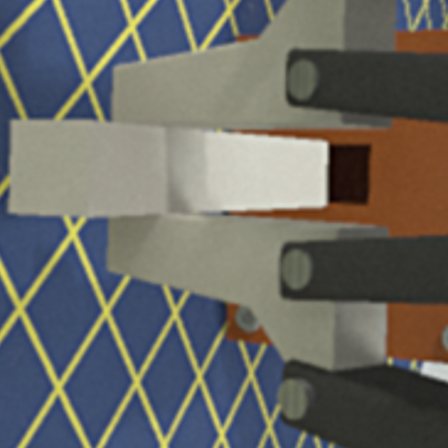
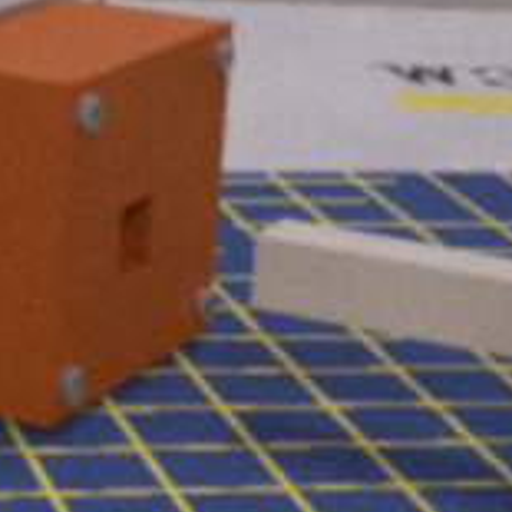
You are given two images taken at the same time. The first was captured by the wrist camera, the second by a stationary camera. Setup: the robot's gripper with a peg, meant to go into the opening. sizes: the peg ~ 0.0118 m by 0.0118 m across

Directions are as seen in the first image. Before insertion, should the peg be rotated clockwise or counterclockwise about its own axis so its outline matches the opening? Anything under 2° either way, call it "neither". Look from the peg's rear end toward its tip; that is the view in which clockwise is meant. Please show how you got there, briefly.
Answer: Across its tip, its midline runs from [295, 204] to [297, 141]
Matched to the opening, that would run from [295, 204] to [297, 141]
So it's rolled about 0°
Answer: neither
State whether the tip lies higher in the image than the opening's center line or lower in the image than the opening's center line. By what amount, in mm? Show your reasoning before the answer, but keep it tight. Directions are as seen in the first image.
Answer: Tip at [296, 173], opening at [339, 174]
Gap along the axis ≈ 23.2 mm
Pushed straight in, it lands at [339, 174]
Its miss has a component of 0.2 px up in the image
Scale that way ≈ 4.88 px/mm
Offset = 0.2 / 4.88 = 0.0 mm
Answer: 0.0 mm
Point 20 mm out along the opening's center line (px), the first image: [302, 173]
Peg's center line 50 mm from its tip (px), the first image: [165, 170]
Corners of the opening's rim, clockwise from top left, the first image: [311, 143], [369, 144], [367, 206], [309, 203]
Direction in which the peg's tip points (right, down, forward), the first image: [0.48, 0.01, 0.88]
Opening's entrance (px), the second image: [135, 238]
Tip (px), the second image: [267, 262]
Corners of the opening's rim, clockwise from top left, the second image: [122, 209], [153, 194], [148, 267], [117, 284]
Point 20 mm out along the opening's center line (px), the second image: [248, 259]
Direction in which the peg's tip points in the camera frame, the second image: [-0.90, -0.17, 0.40]
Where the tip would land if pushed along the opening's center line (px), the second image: [135, 238]
